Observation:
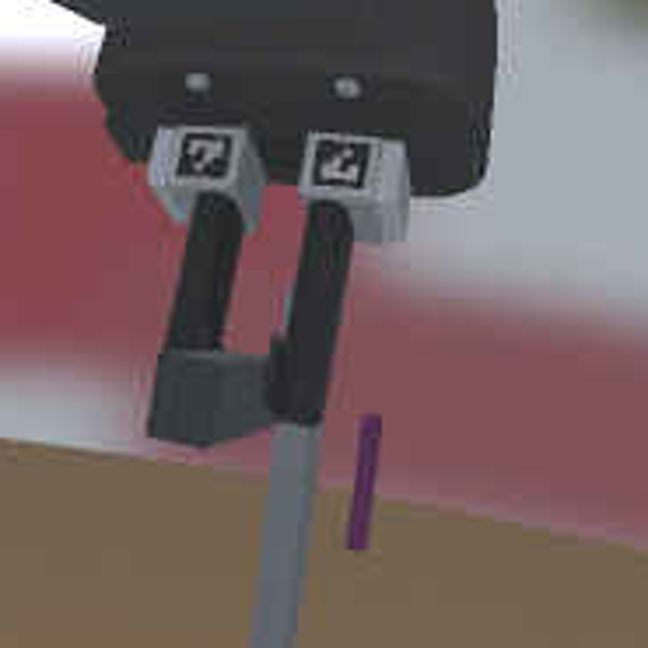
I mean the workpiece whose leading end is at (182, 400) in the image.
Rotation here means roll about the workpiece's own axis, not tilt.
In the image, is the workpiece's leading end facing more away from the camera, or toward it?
toward

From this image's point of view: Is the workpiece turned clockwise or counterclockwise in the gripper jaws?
clockwise
